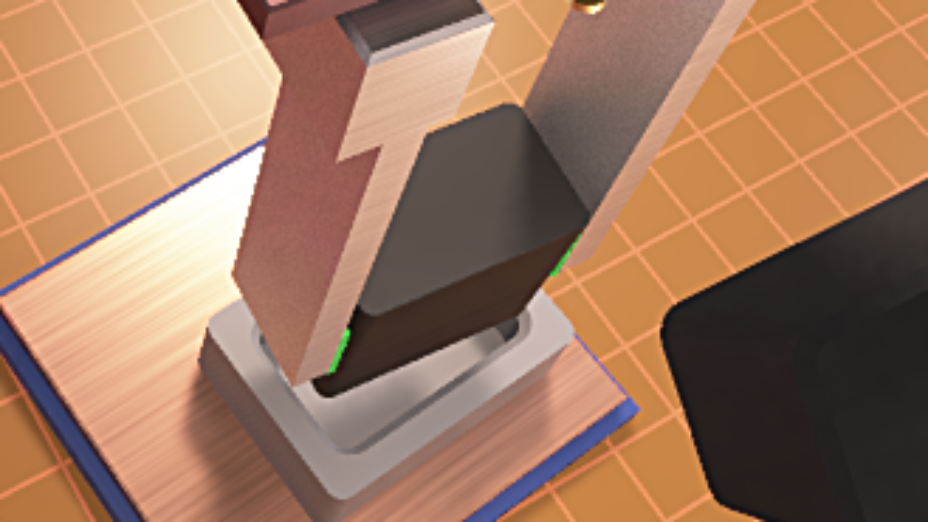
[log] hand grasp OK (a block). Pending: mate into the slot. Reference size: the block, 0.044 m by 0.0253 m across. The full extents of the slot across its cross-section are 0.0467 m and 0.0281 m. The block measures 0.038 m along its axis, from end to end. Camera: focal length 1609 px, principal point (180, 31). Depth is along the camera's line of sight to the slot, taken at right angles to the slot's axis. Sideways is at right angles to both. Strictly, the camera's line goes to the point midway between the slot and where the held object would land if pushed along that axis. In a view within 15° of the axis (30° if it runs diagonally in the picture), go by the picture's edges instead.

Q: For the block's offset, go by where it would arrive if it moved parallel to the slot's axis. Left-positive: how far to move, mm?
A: -2.7 mm

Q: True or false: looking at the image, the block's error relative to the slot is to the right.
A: False

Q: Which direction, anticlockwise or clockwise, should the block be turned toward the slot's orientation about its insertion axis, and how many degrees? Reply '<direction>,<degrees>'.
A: anticlockwise,10

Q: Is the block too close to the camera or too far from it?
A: Too close

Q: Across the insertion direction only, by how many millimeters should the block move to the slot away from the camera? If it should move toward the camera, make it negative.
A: +2.3 mm
